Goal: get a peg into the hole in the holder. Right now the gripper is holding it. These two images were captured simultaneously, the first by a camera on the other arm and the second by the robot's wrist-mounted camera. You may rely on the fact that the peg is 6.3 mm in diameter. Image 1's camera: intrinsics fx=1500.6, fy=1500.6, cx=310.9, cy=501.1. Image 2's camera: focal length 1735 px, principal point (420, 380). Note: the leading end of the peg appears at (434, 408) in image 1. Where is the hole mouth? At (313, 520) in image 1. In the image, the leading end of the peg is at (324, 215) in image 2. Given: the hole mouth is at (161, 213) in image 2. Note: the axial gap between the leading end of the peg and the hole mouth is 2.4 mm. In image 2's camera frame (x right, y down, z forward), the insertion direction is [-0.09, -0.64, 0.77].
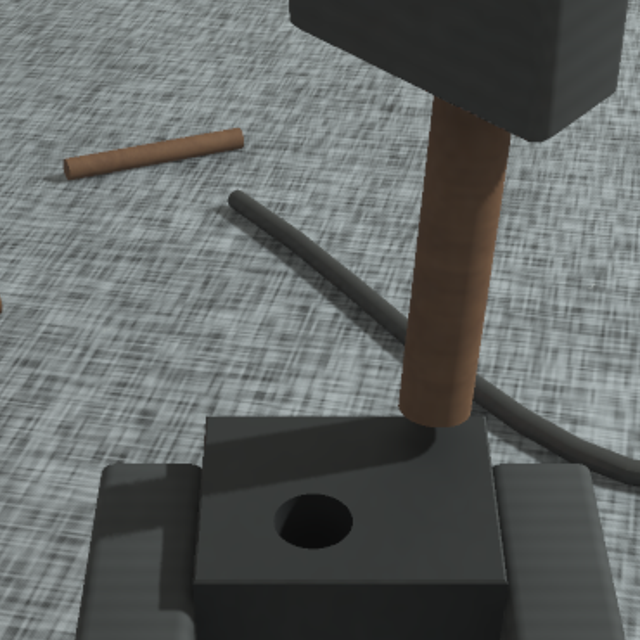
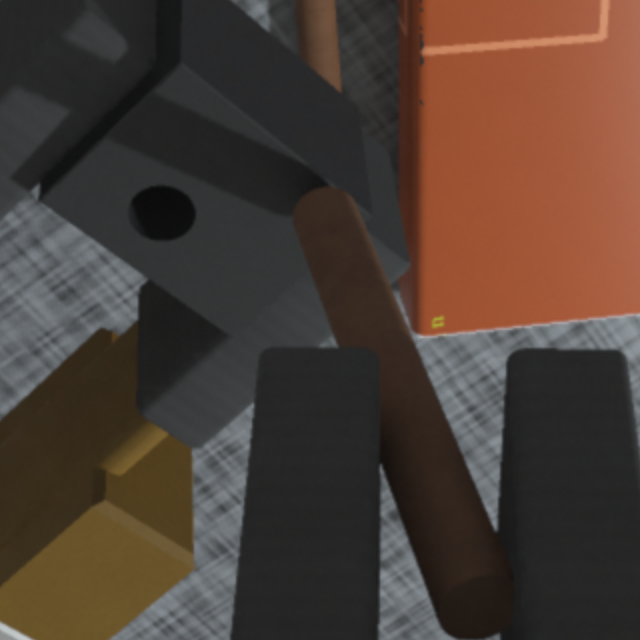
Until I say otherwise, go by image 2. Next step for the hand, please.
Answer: Tilt the peg's back end 8.4° to the left and 3.5° further from the camera, pivoting on its tip. Move the peg 1.6 cm to the left and 0.1 cm further from the camera. Then guide it straight in.
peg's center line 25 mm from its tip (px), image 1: (470, 133)
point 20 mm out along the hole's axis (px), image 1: (313, 325)
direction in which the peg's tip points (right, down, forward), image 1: [-0.06, 0.82, 0.57]
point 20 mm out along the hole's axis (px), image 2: (157, 341)
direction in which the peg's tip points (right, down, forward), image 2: [-0.24, -0.58, 0.78]
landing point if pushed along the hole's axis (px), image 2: (323, 201)
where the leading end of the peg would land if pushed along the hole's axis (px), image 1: (432, 429)
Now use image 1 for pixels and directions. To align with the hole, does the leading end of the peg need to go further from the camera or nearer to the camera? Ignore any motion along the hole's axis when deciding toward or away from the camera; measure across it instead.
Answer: nearer
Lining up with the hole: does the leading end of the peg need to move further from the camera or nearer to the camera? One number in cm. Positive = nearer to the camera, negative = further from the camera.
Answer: 1.2
